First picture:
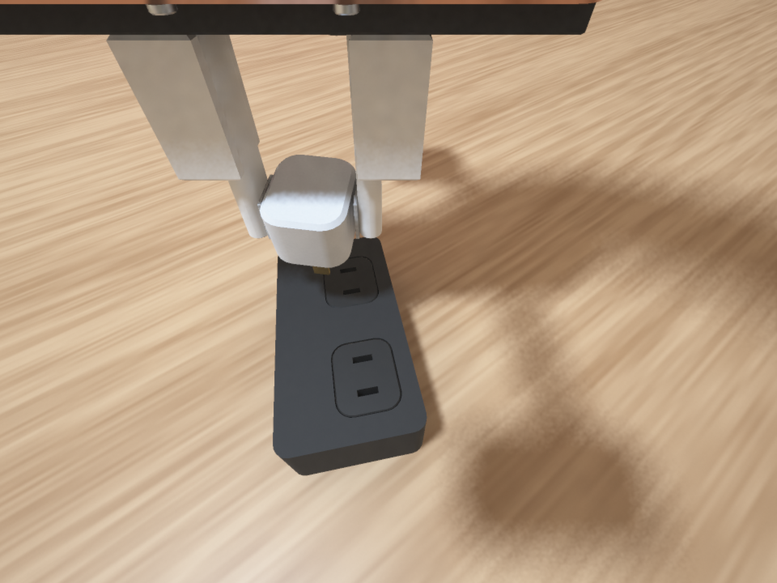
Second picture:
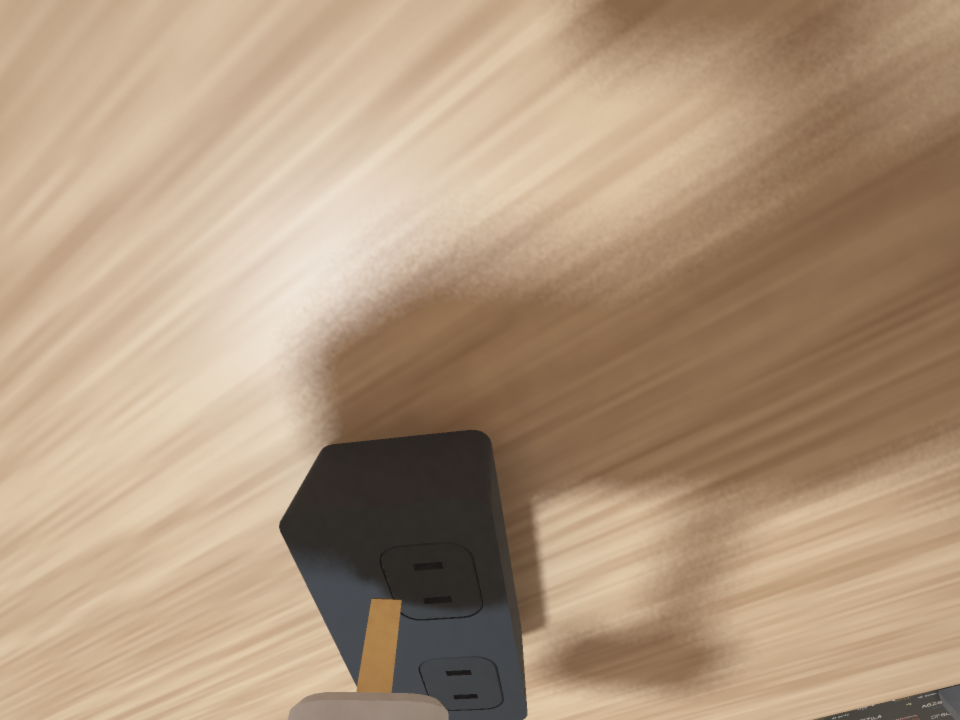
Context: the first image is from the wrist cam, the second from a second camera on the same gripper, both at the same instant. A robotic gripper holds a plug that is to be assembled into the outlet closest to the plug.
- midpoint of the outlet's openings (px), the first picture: x=349, y=280
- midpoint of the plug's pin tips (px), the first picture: x=325, y=260
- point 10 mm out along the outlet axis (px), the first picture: x=347, y=264
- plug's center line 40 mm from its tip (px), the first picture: x=309, y=188
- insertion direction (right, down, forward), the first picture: [0.04, 0.63, 0.77]
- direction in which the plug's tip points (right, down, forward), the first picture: [-0.02, 0.49, 0.87]
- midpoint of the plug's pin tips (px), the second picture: x=385, y=612
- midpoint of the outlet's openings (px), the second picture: x=432, y=583
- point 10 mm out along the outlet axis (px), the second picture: x=427, y=624
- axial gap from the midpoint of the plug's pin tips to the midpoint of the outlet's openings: 9.6 mm
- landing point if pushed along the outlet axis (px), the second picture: x=394, y=573
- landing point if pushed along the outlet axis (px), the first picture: x=329, y=275
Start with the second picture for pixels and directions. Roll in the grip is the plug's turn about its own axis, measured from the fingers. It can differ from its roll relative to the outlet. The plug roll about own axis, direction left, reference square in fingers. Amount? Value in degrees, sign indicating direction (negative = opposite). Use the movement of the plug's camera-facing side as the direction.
-7
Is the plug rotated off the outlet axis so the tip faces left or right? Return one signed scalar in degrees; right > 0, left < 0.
-5
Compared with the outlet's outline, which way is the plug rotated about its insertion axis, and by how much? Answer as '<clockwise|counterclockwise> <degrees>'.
clockwise 18
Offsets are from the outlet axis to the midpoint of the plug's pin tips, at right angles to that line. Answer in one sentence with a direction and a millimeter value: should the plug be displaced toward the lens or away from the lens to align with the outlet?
It should be displaced 1.7 mm away from the lens.
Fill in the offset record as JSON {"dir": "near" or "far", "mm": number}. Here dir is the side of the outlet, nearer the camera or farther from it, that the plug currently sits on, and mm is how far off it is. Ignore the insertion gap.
{"dir": "near", "mm": 1.7}
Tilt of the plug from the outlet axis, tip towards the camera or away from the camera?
towards
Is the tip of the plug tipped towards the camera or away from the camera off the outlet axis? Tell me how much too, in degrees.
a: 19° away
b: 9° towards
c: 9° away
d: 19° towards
b
